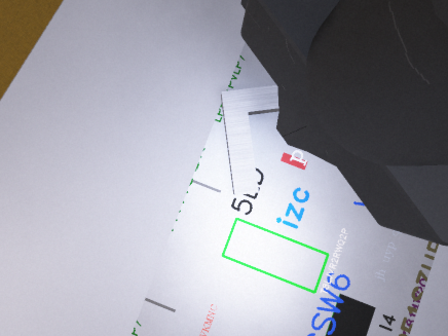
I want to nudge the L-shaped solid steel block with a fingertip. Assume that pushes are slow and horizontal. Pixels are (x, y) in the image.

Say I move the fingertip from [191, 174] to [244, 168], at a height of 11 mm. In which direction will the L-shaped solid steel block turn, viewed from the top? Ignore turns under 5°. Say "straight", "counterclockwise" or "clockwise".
counterclockwise
